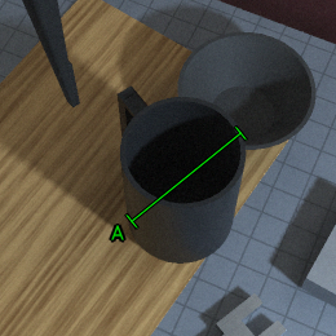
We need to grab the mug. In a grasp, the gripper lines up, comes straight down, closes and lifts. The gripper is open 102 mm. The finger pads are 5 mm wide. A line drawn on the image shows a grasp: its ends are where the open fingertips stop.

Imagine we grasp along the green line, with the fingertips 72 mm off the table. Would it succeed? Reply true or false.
true
